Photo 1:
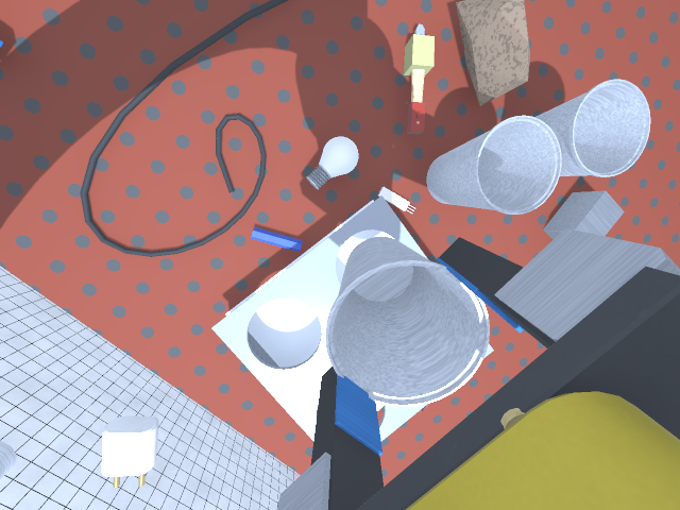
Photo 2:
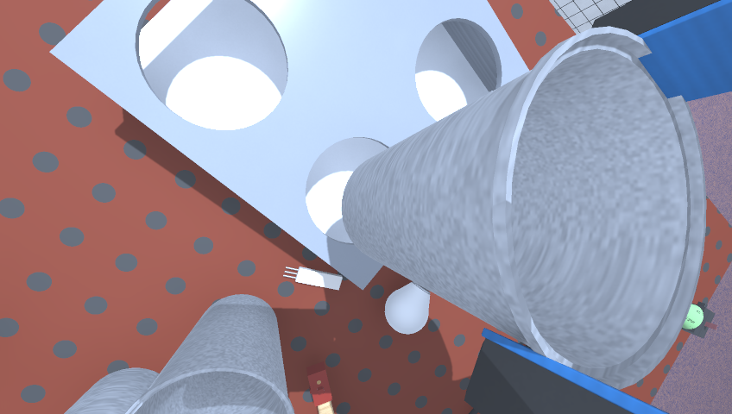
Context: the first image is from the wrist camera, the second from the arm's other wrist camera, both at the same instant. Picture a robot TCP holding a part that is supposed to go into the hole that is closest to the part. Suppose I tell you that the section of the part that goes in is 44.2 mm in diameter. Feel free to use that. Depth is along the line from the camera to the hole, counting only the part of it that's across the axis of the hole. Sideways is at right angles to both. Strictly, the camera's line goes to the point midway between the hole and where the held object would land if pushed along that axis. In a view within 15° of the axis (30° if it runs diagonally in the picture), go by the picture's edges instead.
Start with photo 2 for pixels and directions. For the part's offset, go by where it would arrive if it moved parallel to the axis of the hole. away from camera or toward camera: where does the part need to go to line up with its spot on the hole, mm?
toward camera, 3.0 mm

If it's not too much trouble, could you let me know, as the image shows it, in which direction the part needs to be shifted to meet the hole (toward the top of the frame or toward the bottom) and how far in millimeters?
Toward the top of the frame, 0.8 mm

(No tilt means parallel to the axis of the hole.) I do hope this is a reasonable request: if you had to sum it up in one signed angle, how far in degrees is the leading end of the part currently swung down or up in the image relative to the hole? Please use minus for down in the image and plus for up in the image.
-11°
